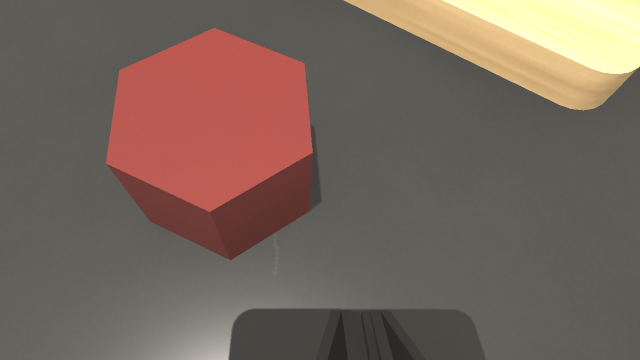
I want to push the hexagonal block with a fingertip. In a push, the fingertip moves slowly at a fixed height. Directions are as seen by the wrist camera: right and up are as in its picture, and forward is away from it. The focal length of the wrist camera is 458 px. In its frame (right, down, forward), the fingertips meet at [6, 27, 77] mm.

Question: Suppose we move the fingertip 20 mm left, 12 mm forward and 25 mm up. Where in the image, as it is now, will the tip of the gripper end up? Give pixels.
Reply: [251, 189]

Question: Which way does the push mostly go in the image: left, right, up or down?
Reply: up

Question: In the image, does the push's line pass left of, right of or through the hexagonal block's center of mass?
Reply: Through it

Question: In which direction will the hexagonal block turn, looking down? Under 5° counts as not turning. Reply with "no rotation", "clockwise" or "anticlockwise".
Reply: no rotation

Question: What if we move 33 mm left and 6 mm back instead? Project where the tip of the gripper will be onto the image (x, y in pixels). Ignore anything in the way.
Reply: [148, 353]
